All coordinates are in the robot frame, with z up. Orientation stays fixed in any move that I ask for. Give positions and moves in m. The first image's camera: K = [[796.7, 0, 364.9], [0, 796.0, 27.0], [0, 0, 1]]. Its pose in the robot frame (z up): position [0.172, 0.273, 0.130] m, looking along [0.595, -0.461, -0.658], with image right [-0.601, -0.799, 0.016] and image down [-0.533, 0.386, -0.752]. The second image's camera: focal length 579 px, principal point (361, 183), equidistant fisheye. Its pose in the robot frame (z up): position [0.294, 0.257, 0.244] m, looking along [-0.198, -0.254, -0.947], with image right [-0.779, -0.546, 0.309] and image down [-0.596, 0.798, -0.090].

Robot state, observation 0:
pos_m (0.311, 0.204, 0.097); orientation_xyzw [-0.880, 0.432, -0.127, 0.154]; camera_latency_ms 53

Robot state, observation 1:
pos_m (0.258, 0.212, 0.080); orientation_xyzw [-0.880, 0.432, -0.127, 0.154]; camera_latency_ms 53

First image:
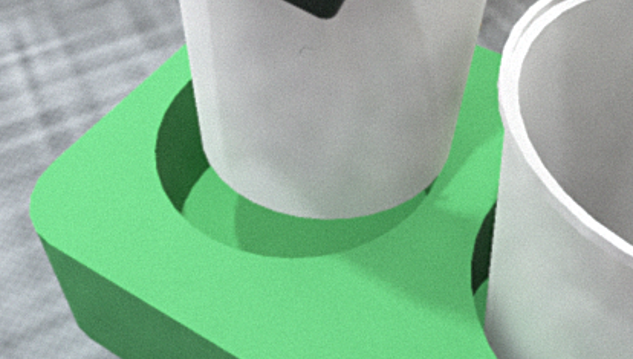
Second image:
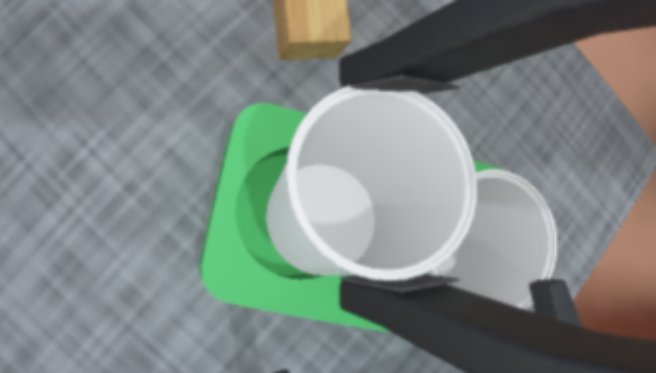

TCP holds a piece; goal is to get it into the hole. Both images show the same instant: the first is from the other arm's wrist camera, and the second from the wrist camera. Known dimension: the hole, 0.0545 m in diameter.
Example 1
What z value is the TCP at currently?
0.080

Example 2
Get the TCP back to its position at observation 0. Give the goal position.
(0.311, 0.204, 0.097)

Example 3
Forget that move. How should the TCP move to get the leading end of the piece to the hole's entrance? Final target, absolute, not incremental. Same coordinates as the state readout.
(0.265, 0.214, 0.072)
